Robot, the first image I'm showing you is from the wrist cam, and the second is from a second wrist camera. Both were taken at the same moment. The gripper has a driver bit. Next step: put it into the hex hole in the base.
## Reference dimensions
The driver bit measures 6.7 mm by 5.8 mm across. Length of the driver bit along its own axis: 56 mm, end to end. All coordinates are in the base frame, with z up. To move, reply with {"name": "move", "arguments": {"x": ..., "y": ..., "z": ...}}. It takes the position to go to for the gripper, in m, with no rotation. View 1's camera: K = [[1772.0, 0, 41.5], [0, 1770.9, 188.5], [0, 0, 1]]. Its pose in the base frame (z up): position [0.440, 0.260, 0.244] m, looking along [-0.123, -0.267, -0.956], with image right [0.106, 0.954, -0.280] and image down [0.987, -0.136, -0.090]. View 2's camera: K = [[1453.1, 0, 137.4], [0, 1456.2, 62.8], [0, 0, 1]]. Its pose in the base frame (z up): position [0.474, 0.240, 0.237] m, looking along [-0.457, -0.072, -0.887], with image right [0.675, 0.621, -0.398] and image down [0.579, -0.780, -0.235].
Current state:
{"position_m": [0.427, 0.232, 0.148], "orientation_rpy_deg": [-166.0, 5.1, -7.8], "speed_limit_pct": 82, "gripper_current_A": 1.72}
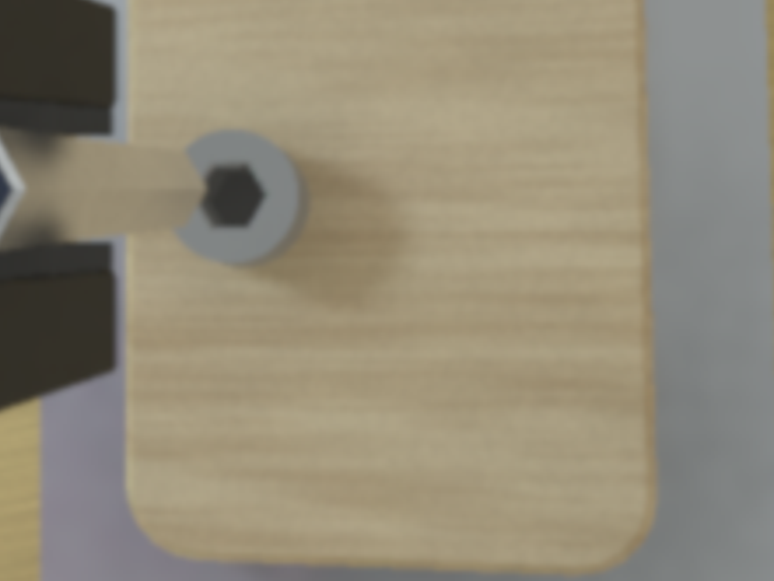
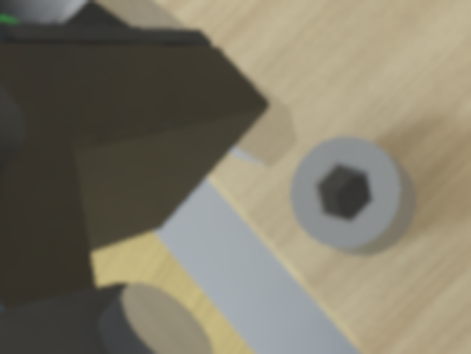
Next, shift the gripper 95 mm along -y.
{"name": "move", "arguments": {"x": 0.427, "y": 0.137, "z": 0.148}}
